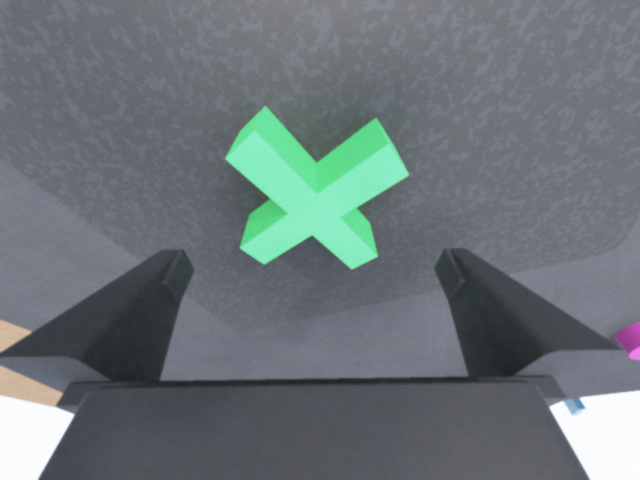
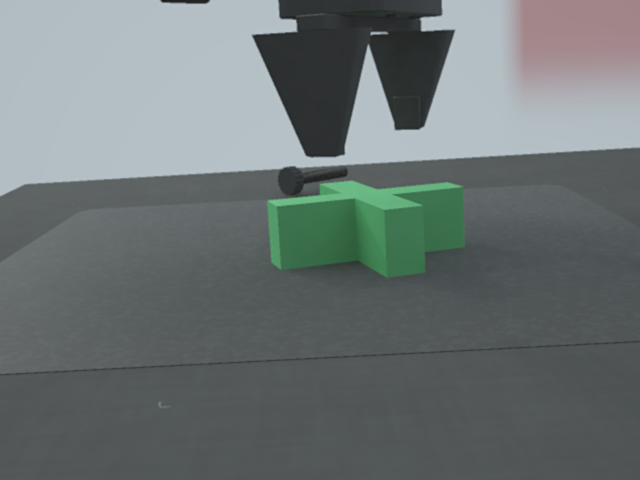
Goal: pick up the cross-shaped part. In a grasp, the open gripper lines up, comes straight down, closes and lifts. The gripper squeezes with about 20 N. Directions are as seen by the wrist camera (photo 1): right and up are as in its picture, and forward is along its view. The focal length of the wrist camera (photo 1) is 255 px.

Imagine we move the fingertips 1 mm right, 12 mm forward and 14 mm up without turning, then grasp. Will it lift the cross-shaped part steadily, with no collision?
No
